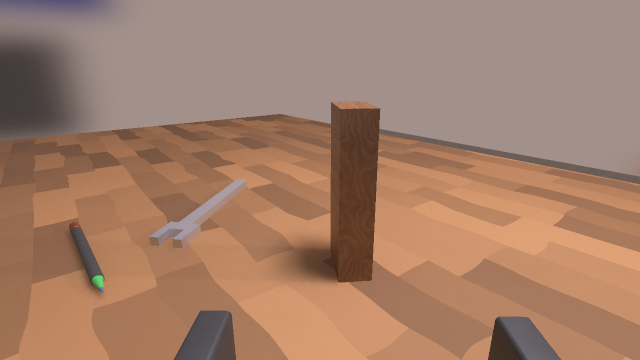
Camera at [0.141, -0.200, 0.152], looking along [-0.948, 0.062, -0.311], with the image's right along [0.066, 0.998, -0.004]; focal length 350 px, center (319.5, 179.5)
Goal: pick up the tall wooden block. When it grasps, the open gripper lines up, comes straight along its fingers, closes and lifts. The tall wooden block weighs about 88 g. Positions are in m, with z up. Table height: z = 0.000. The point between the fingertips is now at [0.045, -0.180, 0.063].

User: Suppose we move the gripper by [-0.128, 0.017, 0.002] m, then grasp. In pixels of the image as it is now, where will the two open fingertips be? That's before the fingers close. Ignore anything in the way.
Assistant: [289, 198] and [414, 199]

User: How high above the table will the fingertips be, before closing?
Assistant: 0.065 m

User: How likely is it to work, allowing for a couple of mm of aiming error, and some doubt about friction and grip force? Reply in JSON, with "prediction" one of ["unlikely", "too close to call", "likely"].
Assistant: {"prediction": "too close to call"}
